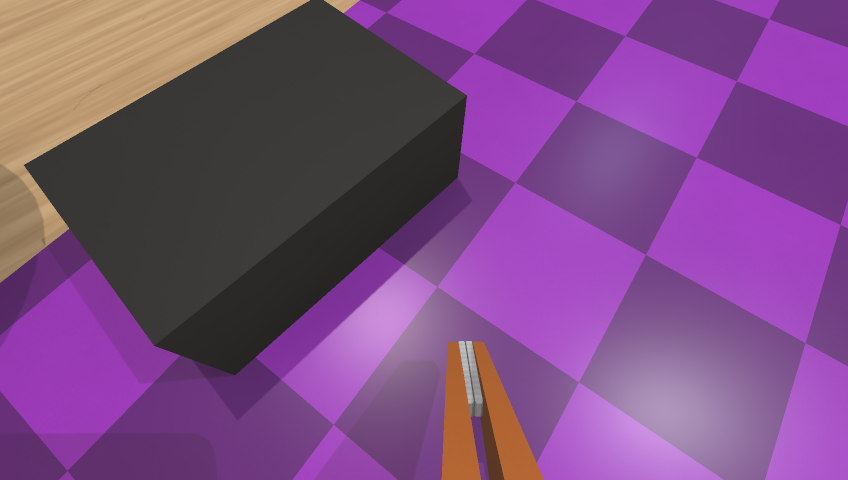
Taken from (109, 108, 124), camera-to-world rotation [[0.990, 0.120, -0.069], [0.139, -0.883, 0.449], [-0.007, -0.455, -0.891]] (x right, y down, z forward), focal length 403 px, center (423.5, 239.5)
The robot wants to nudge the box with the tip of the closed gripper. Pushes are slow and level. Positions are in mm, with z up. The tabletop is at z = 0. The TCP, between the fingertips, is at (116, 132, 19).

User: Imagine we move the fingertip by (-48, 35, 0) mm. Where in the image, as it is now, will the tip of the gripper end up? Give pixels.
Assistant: (319, 210)

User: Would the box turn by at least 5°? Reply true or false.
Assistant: false
